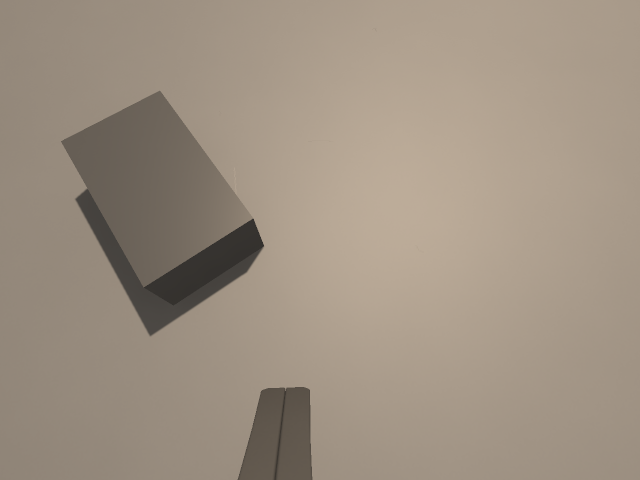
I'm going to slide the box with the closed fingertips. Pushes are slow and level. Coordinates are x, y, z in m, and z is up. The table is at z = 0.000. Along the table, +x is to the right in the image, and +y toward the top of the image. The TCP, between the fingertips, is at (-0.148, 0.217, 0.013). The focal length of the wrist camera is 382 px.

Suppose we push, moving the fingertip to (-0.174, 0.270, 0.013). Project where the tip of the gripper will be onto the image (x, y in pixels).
(212, 217)

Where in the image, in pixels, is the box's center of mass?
(166, 195)

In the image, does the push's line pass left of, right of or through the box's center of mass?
Right of it

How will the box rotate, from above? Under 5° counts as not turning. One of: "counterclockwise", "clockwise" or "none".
counterclockwise

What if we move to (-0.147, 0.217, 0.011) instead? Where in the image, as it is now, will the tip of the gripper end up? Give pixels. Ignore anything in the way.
(292, 393)

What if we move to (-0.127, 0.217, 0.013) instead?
(363, 393)

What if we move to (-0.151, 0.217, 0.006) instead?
(278, 393)

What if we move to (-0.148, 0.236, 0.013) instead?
(288, 323)

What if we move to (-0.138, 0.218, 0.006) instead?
(323, 386)

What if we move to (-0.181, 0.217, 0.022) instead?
(155, 392)
